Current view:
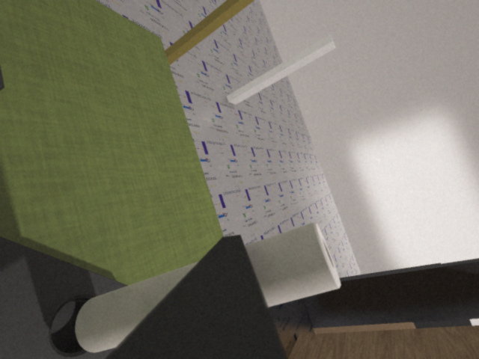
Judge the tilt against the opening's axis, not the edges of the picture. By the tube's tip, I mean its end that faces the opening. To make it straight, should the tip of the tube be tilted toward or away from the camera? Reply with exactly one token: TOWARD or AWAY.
AWAY
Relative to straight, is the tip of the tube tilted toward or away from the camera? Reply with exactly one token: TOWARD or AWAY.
TOWARD
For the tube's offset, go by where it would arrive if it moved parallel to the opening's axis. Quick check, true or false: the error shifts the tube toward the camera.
False
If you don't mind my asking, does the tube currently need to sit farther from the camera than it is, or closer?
closer
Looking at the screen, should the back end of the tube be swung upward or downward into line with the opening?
downward
